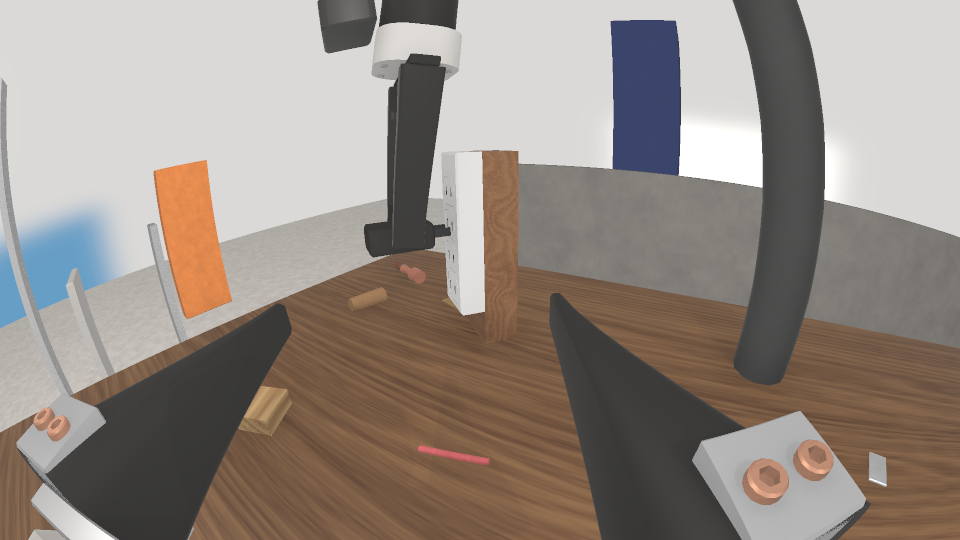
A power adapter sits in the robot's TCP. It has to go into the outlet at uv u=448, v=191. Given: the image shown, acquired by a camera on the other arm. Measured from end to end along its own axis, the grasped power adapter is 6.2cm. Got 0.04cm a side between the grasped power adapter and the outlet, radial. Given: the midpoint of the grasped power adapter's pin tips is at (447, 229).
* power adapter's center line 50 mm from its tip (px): (383, 238)
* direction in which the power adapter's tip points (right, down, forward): [0.90, -0.16, 0.40]
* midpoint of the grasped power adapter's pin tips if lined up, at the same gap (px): (445, 191)
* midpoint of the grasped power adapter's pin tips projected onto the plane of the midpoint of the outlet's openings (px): (450, 229)
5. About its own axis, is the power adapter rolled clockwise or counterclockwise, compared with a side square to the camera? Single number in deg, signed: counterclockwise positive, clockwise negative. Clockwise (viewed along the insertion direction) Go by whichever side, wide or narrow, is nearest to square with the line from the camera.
-14.0
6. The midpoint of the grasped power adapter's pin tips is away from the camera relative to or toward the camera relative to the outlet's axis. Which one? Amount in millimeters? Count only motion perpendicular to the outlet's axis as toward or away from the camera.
Can't tell exactly from this view: somewhere between 3.0 mm toward and 9.0 mm away. A closer look or another angle would help.
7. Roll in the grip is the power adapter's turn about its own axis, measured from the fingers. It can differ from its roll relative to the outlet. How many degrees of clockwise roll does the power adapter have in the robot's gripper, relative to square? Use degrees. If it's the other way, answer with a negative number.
0.1
